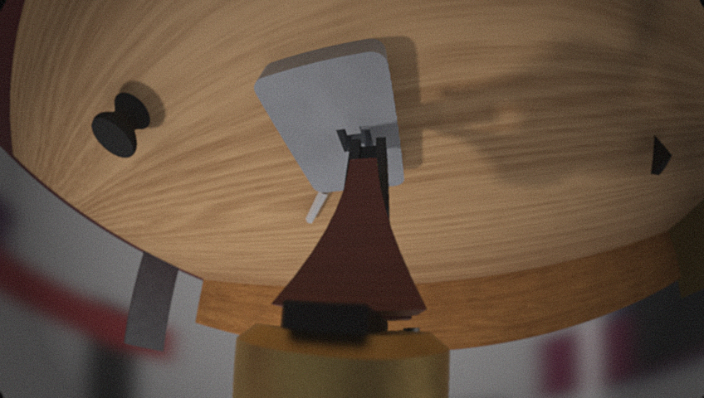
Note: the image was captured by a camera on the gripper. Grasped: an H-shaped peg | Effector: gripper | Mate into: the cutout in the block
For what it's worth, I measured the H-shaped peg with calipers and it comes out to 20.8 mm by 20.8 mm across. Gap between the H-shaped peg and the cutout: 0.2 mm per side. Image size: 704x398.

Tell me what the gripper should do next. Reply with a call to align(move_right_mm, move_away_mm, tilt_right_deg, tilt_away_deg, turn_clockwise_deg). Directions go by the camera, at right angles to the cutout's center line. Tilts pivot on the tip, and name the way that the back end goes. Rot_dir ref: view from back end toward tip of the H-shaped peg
align(-9.3, 1.8, 2, 11, -4)
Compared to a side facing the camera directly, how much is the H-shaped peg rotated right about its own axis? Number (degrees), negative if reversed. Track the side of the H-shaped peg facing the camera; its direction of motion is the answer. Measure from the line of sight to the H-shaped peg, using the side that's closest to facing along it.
-8
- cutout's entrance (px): (355, 139)
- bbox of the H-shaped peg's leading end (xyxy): [351, 137, 387, 165]
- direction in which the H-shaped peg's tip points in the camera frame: [0.07, -0.74, 0.67]
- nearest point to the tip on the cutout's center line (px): (355, 153)
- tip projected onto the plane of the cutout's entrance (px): (370, 137)
